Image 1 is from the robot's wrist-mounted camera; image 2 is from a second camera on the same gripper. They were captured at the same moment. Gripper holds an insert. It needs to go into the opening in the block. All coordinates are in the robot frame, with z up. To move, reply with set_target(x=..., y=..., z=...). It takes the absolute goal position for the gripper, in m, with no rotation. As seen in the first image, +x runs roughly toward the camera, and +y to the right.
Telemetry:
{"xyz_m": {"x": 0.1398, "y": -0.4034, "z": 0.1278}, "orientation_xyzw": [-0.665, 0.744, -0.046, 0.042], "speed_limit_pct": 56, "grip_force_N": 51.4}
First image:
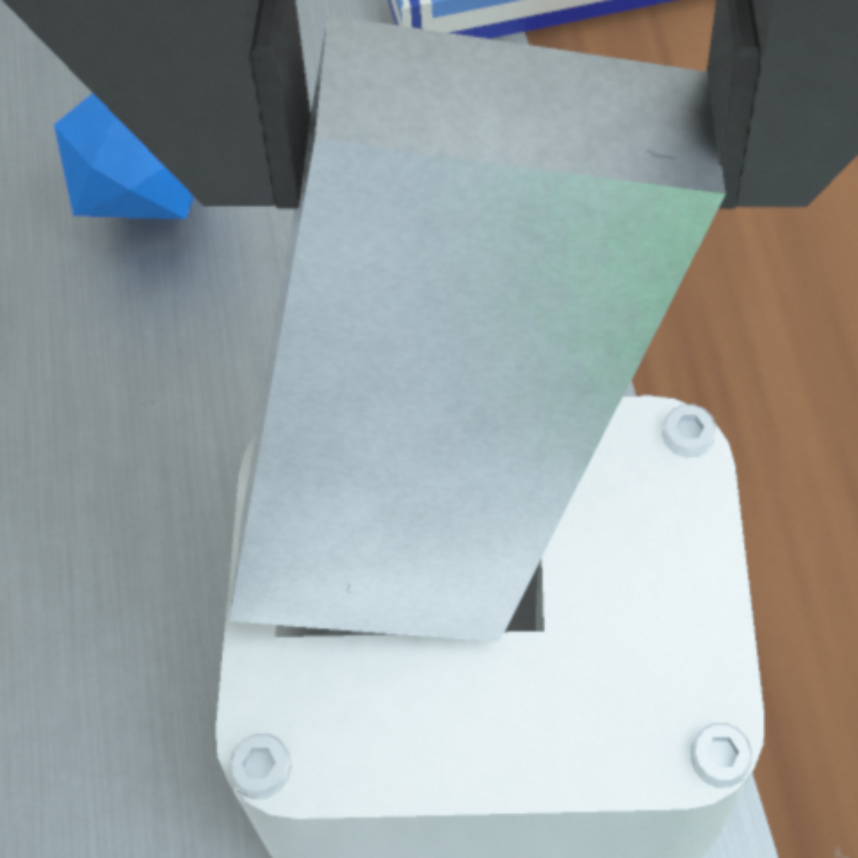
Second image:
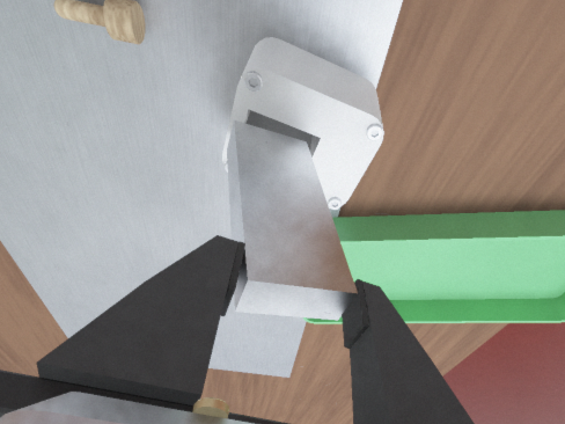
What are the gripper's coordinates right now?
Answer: {"x": 0.1398, "y": -0.4034, "z": 0.1278}
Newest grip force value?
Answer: 51.4 N
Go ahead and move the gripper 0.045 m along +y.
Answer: set_target(x=0.1398, y=-0.3584, z=0.1278)
